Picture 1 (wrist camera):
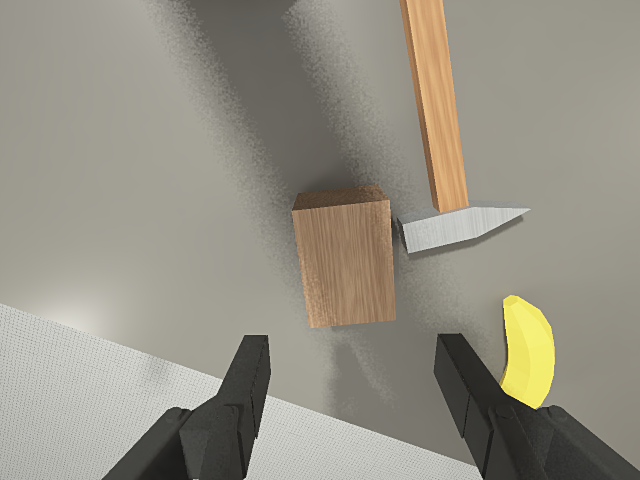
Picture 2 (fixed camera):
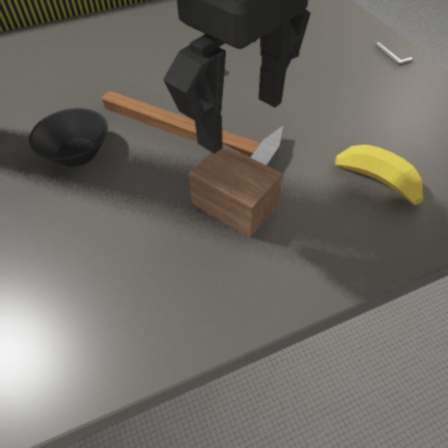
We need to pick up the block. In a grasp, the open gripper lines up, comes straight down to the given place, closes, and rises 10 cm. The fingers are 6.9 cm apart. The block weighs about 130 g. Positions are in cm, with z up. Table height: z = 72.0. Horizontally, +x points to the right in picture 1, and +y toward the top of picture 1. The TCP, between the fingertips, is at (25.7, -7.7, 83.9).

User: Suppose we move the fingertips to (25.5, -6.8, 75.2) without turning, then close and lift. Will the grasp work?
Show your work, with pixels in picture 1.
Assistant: Open fingertips: (286, 255) and (393, 254)
Their height above the table: 3.2 cm
Way in: clear.
The fingers overlap it by 1.7 cm from their tips.
Width at the pads: 5.6 cm
Once gripped, the pads press on it about 5° from head-on.
Weight: about 130 g
Center of mass: (344, 253), 0.2 cm horizontally from the middle of where it's gripped
The pads can hold that.
Answer: Yes

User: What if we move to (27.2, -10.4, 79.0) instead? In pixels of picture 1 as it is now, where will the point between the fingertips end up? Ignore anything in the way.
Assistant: (372, 339)

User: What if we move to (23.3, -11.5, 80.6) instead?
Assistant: (301, 373)
